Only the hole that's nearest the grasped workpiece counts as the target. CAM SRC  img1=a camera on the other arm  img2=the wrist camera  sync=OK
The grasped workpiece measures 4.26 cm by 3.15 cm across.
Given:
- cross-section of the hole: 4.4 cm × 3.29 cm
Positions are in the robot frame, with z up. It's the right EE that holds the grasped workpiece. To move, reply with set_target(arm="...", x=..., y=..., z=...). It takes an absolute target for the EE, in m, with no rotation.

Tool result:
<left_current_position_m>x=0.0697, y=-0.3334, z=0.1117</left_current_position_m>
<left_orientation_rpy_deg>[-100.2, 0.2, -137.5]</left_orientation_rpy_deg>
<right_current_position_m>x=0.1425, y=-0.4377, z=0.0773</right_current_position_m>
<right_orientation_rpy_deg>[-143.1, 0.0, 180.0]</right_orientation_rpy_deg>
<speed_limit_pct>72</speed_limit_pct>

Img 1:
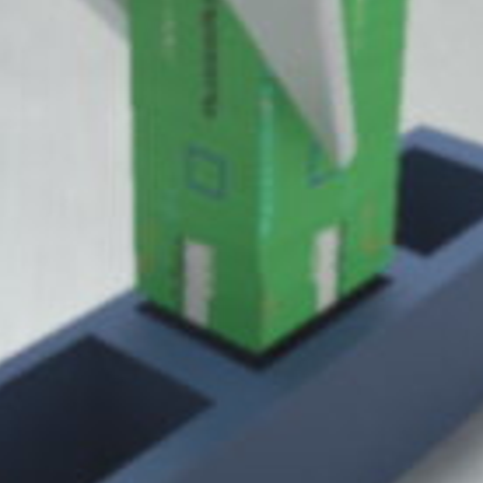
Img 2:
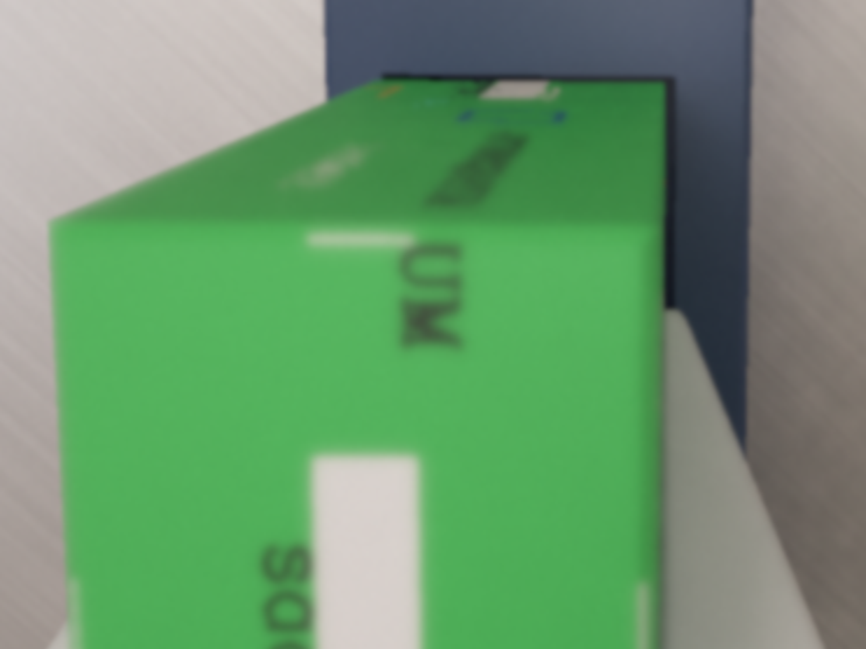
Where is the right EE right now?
x=0.1425, y=-0.4377, z=0.0773
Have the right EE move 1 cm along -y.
set_target(arm="right", x=0.1425, y=-0.4477, z=0.0773)
